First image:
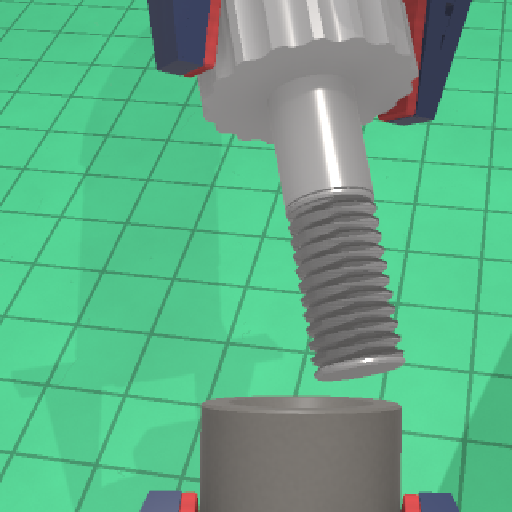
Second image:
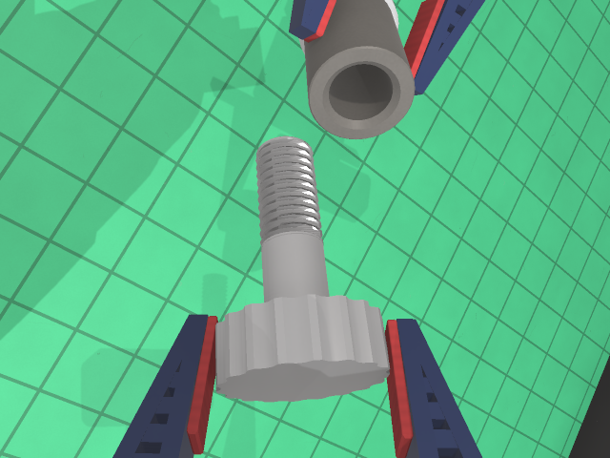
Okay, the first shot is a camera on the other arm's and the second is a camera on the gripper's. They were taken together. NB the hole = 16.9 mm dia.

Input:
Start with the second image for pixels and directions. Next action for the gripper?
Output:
Swing the held item's rear end 14.5° towards the camera, pivoting on its tip. Shift the held item 22.1 mm right and 12.9 mm towards the camera. Then push it straight in.
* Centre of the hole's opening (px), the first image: (301, 402)
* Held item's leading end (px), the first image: (360, 372)
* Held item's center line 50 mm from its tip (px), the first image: (310, 95)
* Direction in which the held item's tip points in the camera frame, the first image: [0.17, 0.97, -0.17]
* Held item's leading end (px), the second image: (284, 152)
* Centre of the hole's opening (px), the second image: (361, 97)
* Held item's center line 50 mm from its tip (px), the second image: (299, 327)
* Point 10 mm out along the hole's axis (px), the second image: (365, 119)
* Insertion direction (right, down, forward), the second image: [-0.04, -0.73, 0.68]
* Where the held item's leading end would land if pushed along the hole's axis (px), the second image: (284, 145)
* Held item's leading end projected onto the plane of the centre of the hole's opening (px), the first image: (360, 392)
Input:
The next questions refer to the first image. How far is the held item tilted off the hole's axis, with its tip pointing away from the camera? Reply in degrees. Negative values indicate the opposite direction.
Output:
-10.3
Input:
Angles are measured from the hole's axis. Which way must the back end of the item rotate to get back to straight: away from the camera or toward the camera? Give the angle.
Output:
Toward the camera, 10.3°
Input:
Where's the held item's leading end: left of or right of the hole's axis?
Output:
Right
